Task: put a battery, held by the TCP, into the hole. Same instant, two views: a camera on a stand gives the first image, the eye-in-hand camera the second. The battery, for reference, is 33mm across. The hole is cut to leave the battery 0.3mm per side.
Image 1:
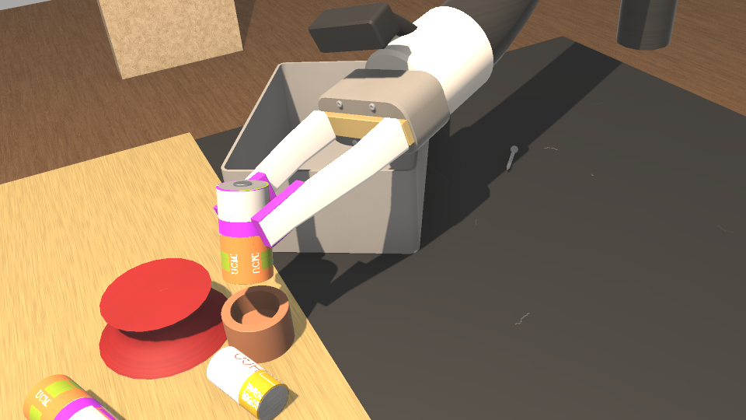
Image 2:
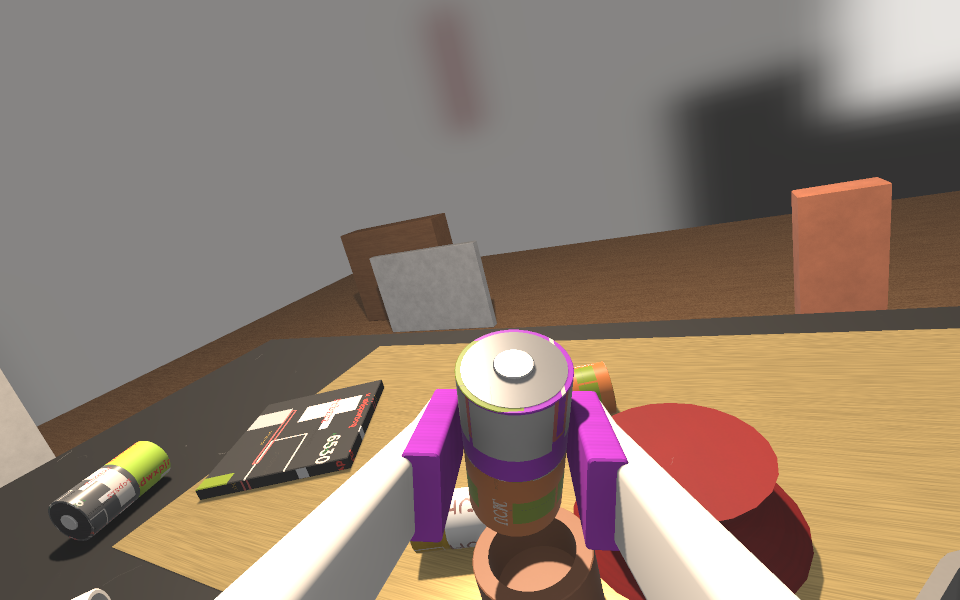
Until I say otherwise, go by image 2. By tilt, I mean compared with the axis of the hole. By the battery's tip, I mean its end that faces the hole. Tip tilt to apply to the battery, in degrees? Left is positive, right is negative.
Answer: -8.0°

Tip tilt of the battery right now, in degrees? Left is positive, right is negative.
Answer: +8.0°

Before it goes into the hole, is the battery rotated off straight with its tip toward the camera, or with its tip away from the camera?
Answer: It's rotated with its tip away from the camera.

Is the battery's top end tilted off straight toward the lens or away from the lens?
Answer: Toward the lens, 19.1 degrees.
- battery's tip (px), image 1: (248, 276)
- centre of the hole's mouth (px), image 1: (255, 307)
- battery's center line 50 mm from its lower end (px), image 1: (243, 201)
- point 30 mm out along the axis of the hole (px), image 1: (247, 273)
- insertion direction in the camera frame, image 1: [0.07, 0.82, 0.57]
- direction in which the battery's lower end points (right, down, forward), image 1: [0.01, 0.97, 0.25]
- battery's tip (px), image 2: (515, 490)
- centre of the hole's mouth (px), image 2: (531, 549)
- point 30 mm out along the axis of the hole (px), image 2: (514, 485)
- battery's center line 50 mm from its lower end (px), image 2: (514, 393)
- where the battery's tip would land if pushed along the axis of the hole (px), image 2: (530, 549)
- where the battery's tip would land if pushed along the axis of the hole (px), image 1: (255, 307)

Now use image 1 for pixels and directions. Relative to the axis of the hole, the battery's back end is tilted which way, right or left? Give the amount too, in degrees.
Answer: right, 8.5°

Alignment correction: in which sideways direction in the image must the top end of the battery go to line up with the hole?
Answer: Left
